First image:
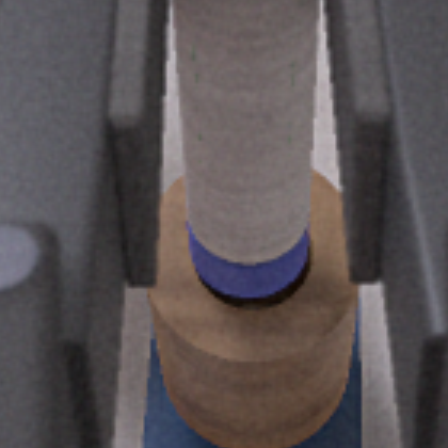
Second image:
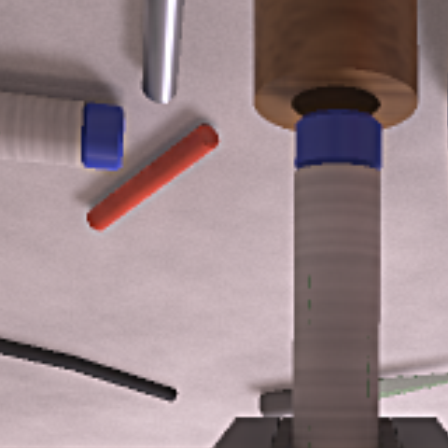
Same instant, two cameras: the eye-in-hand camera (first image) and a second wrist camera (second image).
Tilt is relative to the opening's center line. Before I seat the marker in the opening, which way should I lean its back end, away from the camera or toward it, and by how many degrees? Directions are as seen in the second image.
Toward the camera, by 7 degrees.
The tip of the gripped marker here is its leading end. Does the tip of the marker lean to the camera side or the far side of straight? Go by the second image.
It leans to the camera side, by 7°.
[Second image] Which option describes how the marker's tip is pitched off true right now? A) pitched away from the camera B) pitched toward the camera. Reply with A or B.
B
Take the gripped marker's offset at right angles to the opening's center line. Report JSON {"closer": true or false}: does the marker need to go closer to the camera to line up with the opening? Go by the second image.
{"closer": false}
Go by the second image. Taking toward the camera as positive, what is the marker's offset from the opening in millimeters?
1 mm
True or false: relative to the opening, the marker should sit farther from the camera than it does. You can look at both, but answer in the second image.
True
